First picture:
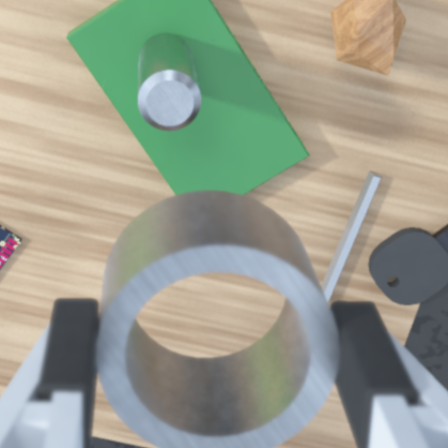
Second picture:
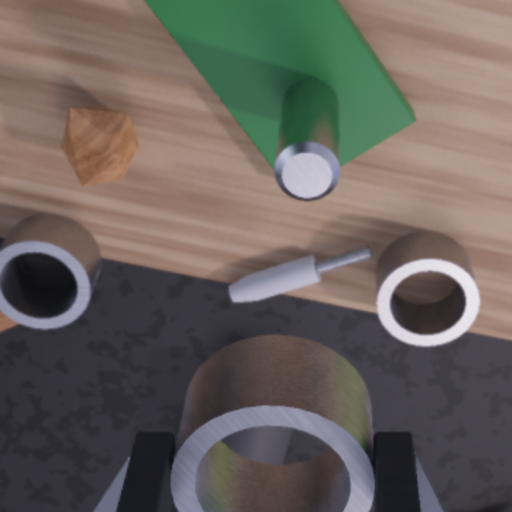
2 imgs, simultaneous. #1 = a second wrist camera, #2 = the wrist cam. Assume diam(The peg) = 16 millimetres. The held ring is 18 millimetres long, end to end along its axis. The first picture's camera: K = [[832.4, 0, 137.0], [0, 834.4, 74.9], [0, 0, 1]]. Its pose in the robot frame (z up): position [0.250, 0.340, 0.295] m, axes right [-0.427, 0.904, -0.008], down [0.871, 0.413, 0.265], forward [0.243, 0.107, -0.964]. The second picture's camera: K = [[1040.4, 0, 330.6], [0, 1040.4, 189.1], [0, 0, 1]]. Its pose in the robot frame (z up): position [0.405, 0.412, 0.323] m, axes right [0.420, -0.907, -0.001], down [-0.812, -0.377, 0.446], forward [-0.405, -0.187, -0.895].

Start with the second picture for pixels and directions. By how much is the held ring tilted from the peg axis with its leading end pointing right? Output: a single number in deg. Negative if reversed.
0
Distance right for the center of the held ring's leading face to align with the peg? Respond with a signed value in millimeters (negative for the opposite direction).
2.8
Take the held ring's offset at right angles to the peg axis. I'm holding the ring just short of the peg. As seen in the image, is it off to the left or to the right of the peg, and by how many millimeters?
To the left, 2.8 mm
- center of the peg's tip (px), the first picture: (169, 103)
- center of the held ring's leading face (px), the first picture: (207, 287)
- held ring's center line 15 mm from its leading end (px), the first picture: (215, 345)
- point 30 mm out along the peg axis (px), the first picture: (173, 145)
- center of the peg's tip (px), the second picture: (307, 175)
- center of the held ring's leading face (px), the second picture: (278, 410)
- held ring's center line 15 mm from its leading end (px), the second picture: (273, 474)
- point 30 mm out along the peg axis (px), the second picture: (304, 235)
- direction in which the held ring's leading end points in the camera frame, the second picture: [0.00, -0.46, 0.89]
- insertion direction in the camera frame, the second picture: [0.00, -0.45, 0.90]
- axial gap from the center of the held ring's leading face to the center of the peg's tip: 89.2 mm
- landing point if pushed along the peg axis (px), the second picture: (295, 174)
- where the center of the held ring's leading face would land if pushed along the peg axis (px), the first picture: (181, 103)
